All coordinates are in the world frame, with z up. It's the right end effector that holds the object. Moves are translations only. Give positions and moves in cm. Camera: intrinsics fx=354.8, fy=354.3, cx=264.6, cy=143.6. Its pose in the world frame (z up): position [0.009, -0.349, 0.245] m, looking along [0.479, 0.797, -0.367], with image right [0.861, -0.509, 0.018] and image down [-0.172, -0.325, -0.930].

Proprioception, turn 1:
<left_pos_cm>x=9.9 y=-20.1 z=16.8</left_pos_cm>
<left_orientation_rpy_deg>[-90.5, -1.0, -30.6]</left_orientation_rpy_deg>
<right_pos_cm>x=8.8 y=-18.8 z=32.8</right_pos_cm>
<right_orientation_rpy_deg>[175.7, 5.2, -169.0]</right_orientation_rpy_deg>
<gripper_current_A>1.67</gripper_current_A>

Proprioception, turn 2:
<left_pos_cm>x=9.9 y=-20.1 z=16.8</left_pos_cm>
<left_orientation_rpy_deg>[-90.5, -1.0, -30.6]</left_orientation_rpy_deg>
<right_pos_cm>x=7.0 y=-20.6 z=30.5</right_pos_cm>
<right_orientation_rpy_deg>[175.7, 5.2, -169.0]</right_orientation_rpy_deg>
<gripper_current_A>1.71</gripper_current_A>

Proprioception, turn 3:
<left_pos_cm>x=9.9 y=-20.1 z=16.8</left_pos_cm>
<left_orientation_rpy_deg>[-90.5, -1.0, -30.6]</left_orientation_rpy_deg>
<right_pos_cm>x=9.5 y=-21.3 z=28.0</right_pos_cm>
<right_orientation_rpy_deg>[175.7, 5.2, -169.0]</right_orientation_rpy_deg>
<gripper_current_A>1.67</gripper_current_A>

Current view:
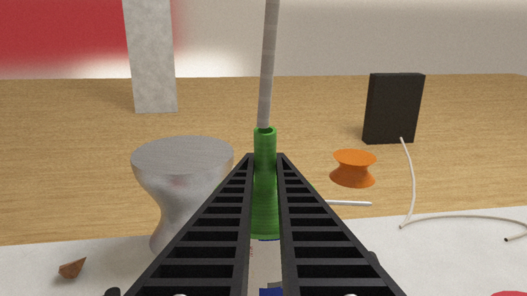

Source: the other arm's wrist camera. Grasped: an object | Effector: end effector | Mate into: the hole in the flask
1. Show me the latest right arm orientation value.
[175.7, 5.2, -169.0]
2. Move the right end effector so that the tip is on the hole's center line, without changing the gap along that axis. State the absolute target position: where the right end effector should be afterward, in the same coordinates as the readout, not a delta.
x=9.7 y=-21.3 z=28.0
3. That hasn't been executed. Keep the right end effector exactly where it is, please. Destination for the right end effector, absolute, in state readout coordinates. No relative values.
x=9.5 y=-21.3 z=28.0
